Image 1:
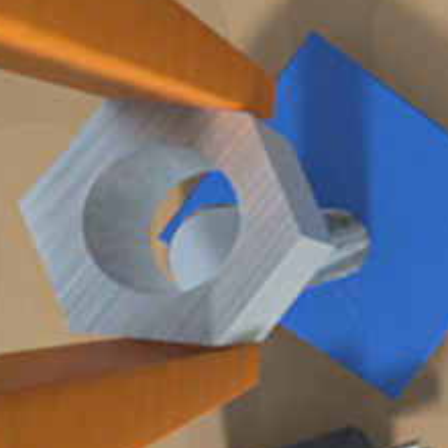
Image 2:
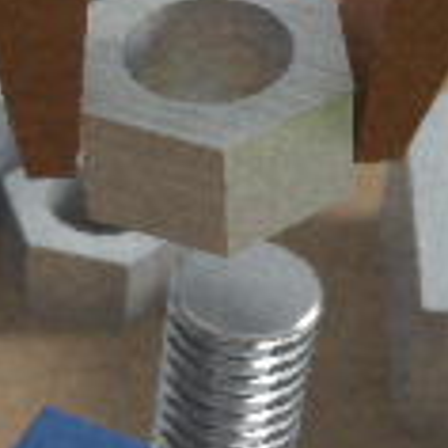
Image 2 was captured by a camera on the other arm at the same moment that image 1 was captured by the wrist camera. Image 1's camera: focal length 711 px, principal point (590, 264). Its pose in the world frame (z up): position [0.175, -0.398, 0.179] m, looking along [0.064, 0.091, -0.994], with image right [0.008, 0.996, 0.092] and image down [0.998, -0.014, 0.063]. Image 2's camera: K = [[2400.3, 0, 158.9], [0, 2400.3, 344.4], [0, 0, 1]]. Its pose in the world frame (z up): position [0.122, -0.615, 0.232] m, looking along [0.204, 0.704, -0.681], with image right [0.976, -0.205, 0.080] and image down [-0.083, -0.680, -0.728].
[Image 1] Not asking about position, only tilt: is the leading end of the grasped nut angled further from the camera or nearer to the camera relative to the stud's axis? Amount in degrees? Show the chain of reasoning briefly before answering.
Leading end at (217, 234)
10 mm back along its center line: (178, 224)
If it were straight, that would be at (179, 235)
The difference has a component of 0.0 px nearer to the camera
At about 9.26 px/mm, that's 0.0 / 9.26 = 0.0 mm
Its back end leans asin(0.0 / 10) = 0° that way
Answer: 0°
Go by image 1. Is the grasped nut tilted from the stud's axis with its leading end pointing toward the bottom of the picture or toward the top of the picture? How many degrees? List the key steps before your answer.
Leading end at (217, 234)
10 mm back along its center line: (178, 224)
If it were straight, that would be at (179, 235)
The difference has a component of 11.8 px toward the top of the picture
At about 8.9 px/mm, that's 11.8 / 8.9 = 1.3 mm
Its back end leans asin(1.3 / 10) = 7° that way, so its leading end points toward the bottom of the picture
Answer: down, 7°
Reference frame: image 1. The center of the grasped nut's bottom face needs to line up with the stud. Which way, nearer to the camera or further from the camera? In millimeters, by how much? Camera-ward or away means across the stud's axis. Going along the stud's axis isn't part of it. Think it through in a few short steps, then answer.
Image 1: leading end at (217, 234), stud at (221, 257)
Image 2: leading end at (212, 158), stud at (246, 285)
Let g be the gap along the axis, d the offset away from image 1's camera, and s the offset downward in image 1
s ≈ -3.3 mm
In image 1 it looks 0.0 mm out along the axis: 0.38 g + 0.92 d + 0.03 s = 0.0
In image 2 it looks 11.9 mm out along the axis: 0.75 g - 0.61 d + 0.26 s = 11.9
Solving: g = 12.8 mm, d = -5.2 mm
Answer: further, 5.2 mm
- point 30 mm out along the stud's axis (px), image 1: (97, 273)
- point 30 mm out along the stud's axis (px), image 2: (280, 43)
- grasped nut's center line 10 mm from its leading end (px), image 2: (209, 78)
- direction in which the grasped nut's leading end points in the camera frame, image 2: [0.05, 0.70, 0.71]
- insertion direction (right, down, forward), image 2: [-0.08, 0.73, 0.68]
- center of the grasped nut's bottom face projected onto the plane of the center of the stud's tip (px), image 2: (200, 256)
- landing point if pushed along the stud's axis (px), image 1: (255, 232)
